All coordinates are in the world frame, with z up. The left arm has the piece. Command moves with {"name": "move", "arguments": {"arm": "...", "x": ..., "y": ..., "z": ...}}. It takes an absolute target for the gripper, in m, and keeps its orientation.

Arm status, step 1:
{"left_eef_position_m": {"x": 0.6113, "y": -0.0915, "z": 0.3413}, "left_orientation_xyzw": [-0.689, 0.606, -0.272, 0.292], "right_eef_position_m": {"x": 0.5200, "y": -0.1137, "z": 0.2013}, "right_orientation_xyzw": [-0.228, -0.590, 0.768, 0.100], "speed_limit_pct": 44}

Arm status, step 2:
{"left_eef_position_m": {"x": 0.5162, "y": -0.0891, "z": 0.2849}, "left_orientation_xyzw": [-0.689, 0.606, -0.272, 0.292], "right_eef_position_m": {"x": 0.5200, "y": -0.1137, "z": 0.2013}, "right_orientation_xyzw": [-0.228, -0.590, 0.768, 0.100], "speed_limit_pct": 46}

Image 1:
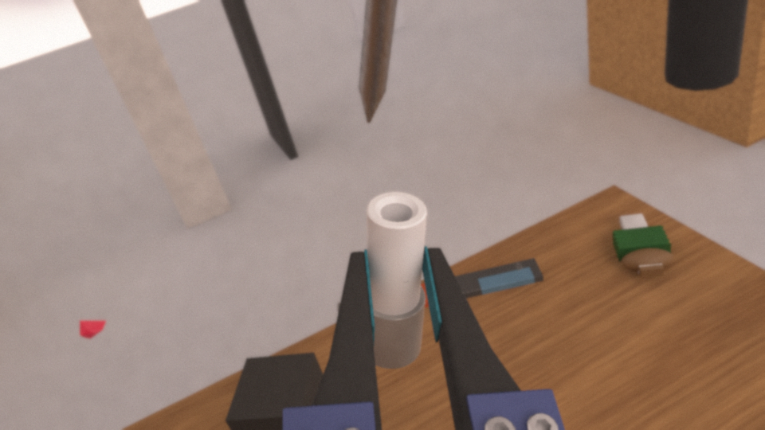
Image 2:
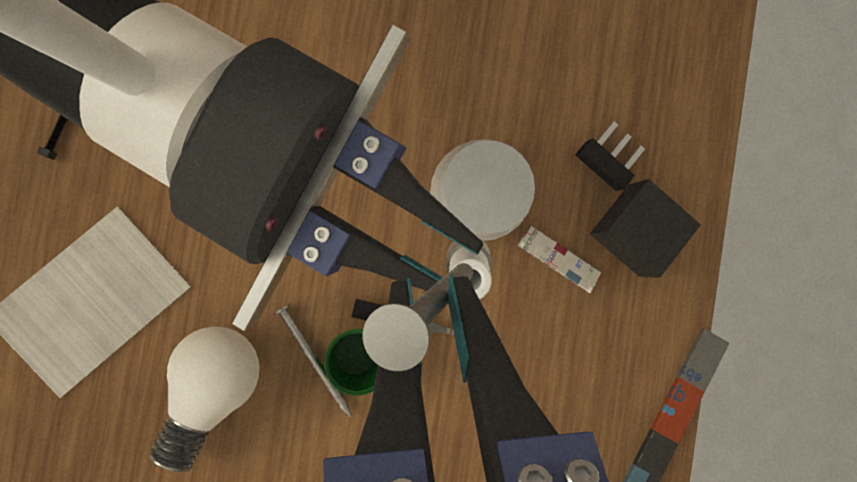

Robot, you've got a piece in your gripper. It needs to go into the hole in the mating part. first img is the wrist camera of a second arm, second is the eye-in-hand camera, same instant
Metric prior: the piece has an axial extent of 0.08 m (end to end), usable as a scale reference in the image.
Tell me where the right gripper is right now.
{"x": 0.5200, "y": -0.1137, "z": 0.2013}
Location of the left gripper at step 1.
{"x": 0.6113, "y": -0.0915, "z": 0.3413}
